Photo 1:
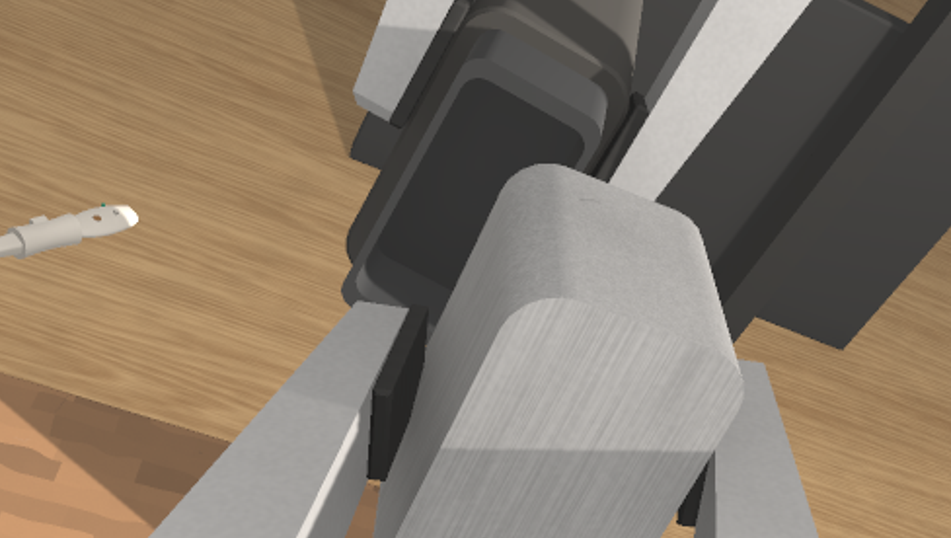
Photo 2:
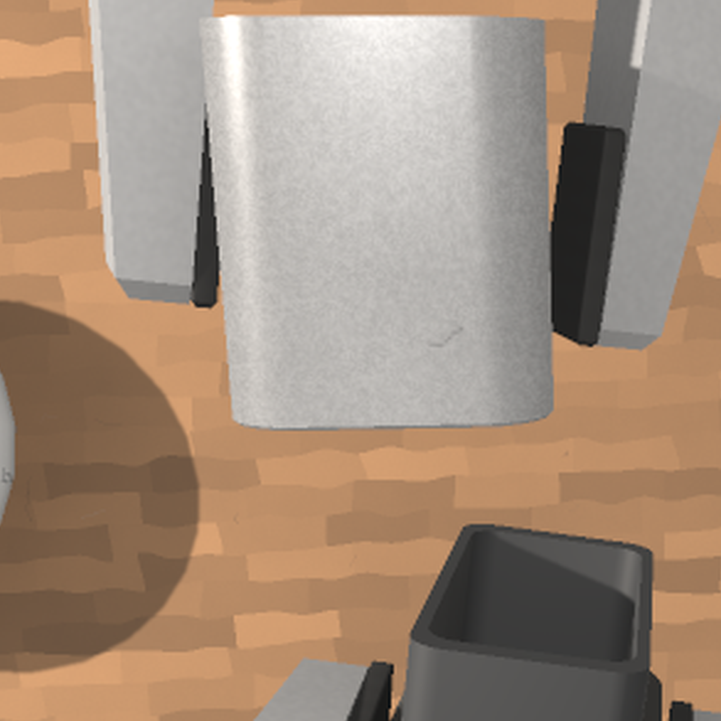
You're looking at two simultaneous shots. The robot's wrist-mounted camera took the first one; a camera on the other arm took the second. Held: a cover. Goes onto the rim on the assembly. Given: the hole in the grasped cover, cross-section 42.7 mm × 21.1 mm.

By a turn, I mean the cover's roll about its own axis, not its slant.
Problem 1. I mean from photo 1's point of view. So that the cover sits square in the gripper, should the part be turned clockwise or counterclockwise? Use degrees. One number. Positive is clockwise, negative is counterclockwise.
-18
